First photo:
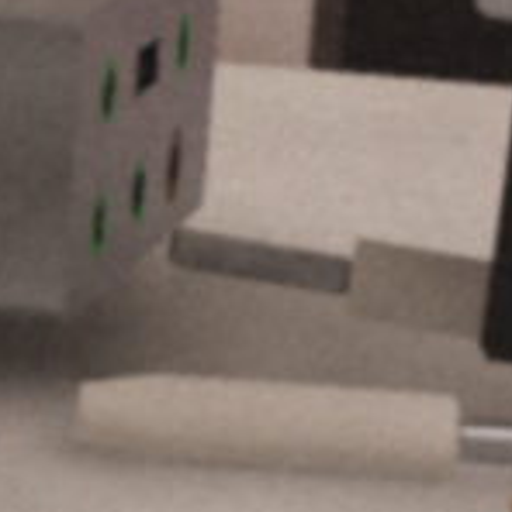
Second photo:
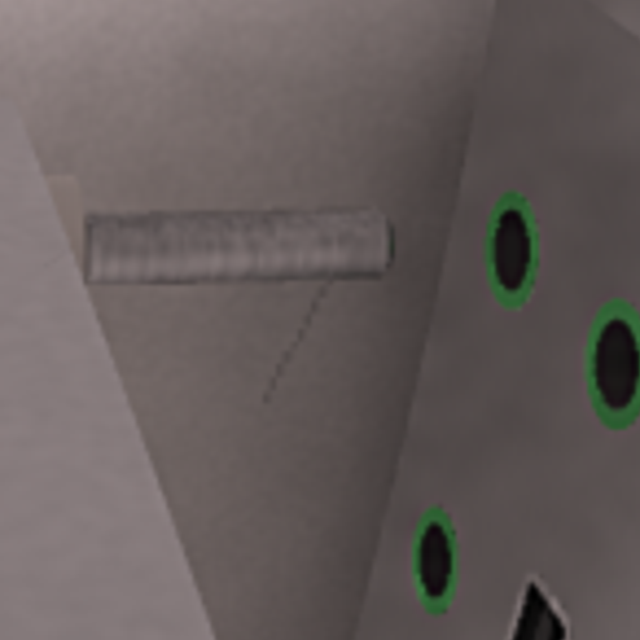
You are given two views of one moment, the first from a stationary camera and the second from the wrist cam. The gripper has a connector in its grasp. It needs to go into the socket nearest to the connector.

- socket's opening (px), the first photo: (98, 224)
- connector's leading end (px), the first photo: (170, 245)
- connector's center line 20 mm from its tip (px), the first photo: (372, 280)
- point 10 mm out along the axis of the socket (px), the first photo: (197, 236)
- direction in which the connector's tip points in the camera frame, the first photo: [-0.96, -0.14, 0.23]
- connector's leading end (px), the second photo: (386, 242)
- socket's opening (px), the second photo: (511, 250)
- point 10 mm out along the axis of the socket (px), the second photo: (351, 251)
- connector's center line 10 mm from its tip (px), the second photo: (215, 246)
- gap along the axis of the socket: 7.4 mm
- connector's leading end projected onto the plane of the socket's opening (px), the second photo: (502, 241)
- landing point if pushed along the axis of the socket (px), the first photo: (97, 236)

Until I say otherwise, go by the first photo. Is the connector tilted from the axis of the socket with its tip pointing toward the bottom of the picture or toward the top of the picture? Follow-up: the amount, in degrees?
3° up

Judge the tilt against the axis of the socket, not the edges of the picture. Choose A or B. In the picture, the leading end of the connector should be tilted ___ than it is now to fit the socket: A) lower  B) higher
A

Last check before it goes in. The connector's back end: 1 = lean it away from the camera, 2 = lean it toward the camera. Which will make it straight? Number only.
2

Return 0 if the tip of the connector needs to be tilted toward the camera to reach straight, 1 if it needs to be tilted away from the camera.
1

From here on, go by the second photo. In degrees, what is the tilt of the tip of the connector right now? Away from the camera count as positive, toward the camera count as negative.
-5°

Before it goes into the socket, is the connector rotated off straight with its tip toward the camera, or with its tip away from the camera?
It's rotated with its tip toward the camera.

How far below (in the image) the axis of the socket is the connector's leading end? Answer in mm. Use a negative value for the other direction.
-0.5
